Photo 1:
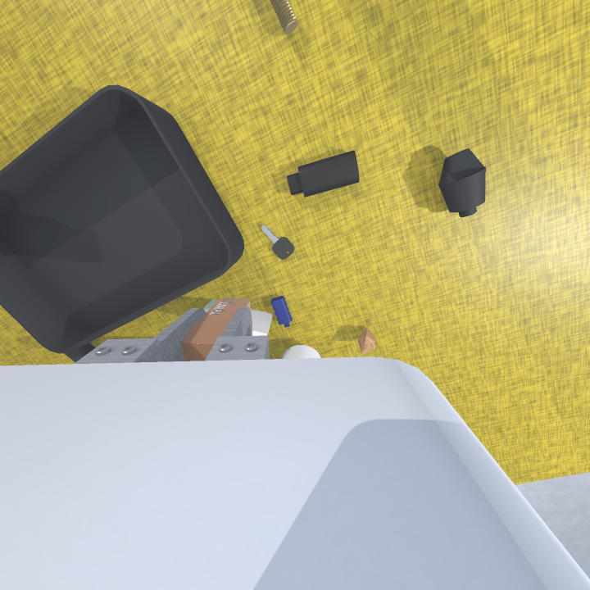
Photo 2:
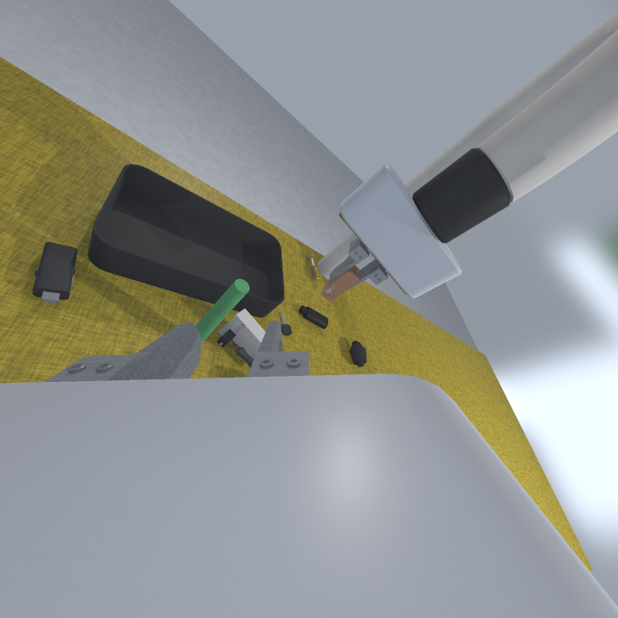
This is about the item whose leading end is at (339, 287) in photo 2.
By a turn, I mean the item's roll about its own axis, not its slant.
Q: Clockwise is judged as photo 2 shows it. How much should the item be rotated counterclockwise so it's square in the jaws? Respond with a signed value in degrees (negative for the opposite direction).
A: -4
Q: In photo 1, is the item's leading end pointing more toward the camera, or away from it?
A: Away
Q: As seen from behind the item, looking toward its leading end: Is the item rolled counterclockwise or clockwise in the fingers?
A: Clockwise
